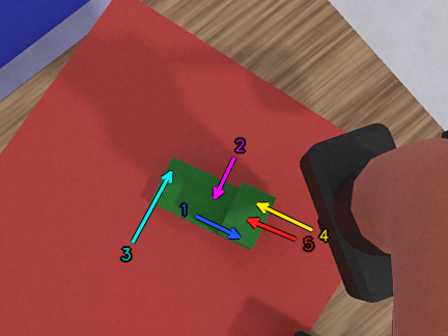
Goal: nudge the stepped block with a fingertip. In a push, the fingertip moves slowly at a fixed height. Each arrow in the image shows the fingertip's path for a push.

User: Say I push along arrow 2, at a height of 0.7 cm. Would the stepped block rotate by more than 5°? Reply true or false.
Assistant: true
